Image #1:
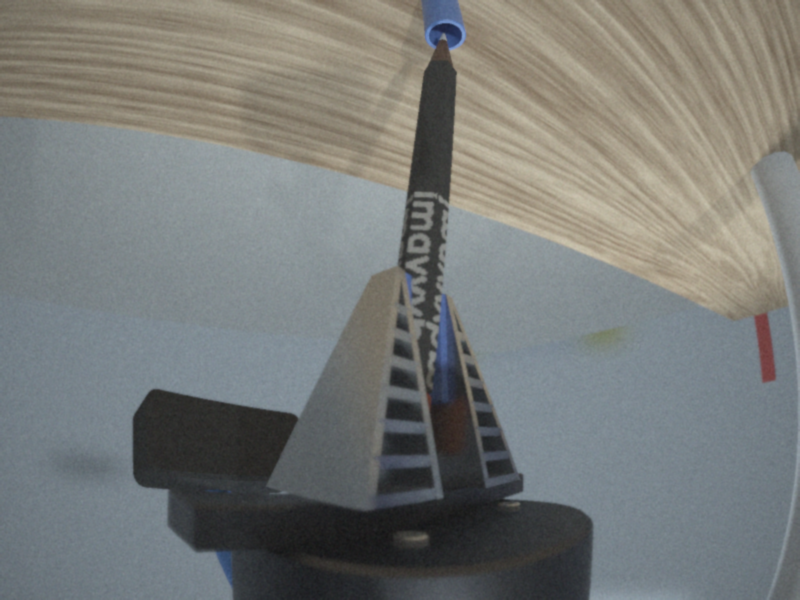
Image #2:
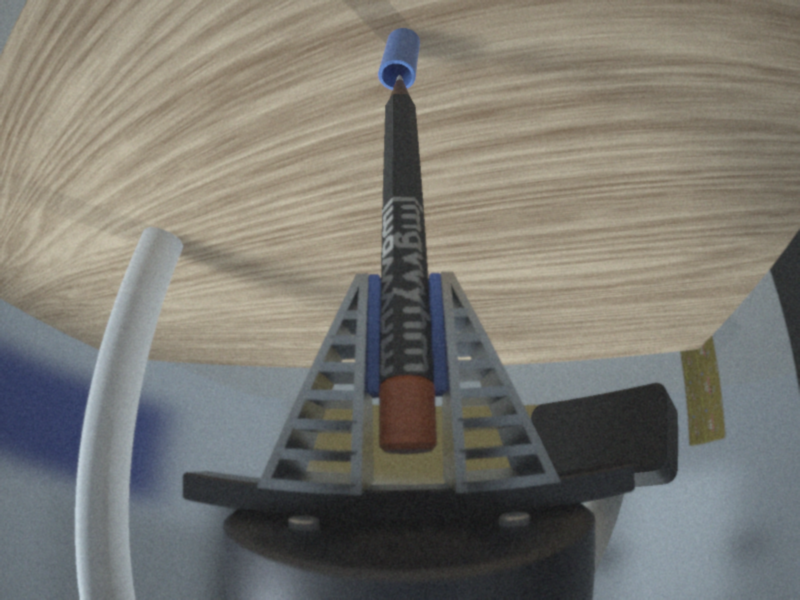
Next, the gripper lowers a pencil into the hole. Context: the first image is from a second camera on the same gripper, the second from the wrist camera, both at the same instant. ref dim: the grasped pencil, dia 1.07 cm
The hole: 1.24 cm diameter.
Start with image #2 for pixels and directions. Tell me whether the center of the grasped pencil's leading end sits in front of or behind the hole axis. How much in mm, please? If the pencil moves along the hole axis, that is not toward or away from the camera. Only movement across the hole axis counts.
0.3 mm in front
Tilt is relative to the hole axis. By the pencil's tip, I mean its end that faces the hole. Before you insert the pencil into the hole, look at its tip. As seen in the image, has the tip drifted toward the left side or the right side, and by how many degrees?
The left side, 5 degrees
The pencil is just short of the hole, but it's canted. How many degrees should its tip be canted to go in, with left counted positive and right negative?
-5°
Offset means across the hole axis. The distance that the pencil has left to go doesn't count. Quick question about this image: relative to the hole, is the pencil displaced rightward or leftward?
It's displaced rightward.
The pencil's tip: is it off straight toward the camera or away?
Away, by 6°.
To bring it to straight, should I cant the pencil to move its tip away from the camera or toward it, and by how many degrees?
Tip toward the camera, 6°
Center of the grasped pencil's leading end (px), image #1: (443, 34)
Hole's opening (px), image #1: (445, 35)
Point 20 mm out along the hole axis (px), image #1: (450, 68)
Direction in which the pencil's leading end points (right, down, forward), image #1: [0.12, -0.94, 0.31]
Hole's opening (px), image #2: (396, 76)
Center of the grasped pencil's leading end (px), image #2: (399, 76)
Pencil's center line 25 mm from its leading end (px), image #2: (400, 106)
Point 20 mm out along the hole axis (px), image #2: (391, 102)
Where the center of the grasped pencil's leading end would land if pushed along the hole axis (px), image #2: (399, 76)
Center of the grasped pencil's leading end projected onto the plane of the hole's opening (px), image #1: (443, 34)
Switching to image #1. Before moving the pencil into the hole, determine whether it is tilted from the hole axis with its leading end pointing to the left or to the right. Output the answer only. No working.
Right
